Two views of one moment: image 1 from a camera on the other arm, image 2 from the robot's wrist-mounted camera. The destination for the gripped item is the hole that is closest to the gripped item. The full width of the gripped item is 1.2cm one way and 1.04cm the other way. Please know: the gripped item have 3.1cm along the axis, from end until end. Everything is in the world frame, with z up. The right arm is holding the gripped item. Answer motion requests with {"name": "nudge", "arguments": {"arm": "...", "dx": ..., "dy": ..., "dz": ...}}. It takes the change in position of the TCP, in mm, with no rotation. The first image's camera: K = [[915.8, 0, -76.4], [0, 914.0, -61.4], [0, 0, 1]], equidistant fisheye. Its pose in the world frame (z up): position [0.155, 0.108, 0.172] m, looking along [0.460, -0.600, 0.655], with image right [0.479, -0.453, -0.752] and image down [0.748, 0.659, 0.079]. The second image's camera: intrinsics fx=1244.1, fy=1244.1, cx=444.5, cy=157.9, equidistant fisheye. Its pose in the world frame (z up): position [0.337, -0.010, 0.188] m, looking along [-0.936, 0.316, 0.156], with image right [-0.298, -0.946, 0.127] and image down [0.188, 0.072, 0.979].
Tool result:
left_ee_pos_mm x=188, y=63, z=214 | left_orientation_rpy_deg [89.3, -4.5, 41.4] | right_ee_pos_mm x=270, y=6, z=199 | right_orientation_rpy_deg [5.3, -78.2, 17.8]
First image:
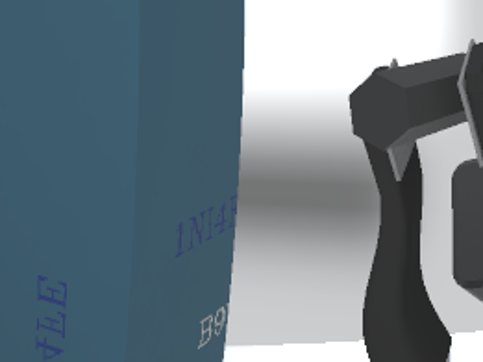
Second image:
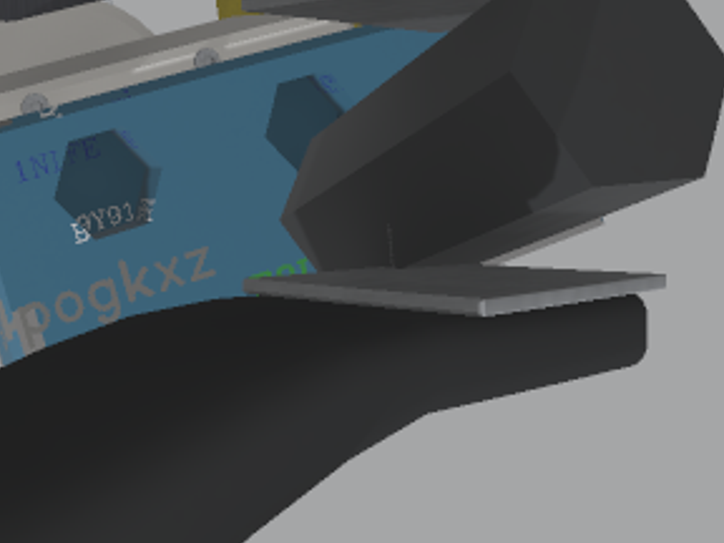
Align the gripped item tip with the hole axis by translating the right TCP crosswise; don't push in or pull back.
{"name": "nudge", "arguments": {"arm": "right", "dx": -1, "dy": -1, "dz": -1}}
